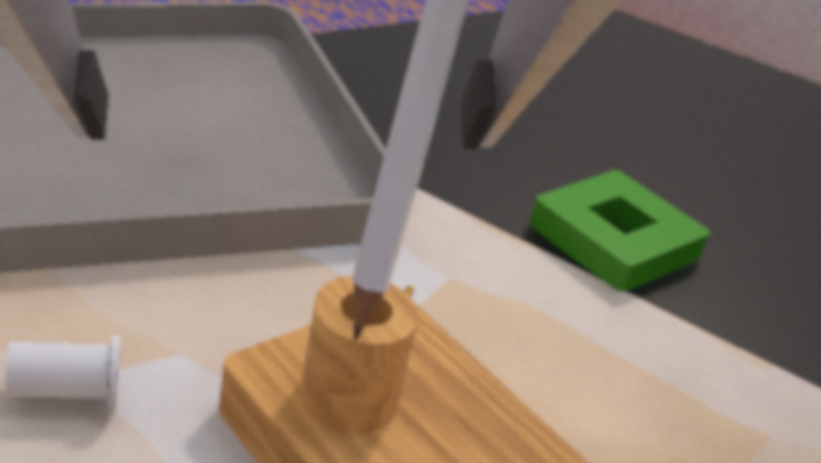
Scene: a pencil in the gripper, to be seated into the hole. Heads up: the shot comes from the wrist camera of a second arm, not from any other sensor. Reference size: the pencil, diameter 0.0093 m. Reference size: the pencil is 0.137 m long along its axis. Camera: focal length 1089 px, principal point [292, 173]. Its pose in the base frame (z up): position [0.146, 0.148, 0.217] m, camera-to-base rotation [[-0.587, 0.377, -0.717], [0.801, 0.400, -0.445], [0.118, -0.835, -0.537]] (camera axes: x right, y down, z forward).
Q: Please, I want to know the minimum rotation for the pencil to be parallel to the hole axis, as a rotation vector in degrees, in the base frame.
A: [-5, 19, 0]

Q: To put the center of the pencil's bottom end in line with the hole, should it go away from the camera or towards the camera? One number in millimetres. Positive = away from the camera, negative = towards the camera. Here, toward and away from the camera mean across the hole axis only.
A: 12.6

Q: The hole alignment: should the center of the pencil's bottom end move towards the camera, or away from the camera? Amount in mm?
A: 12.6 mm away

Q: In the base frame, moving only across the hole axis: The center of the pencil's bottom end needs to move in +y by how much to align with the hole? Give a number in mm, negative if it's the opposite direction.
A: -4.4

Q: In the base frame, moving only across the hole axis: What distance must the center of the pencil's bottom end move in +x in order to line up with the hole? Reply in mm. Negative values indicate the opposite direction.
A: -11.8

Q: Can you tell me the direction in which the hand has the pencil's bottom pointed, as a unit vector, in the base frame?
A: [0.33, 0.09, -0.94]

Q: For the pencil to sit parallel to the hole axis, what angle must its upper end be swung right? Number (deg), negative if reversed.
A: -4

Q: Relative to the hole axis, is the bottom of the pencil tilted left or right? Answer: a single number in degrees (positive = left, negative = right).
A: 4

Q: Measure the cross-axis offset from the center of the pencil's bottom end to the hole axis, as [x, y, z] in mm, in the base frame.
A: [-11.8, -4.4, 0.0]

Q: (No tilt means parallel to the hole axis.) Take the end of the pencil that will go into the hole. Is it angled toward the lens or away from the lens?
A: Toward the lens

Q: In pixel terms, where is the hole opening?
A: [366, 308]

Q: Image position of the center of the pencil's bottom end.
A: [355, 339]

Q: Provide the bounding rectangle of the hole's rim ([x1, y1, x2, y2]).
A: [340, 291, 393, 325]

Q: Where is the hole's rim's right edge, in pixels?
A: [393, 313]

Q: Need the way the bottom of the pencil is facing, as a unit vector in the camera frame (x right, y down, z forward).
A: [-0.23, 0.94, 0.23]

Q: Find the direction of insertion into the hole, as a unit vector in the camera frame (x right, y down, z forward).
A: [-0.12, 0.84, 0.54]

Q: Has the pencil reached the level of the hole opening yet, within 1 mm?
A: Yes

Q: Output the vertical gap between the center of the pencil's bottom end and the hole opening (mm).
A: 0.3

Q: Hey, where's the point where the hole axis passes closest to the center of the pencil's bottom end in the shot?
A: [366, 307]

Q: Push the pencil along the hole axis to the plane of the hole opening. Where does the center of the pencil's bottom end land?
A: [355, 340]
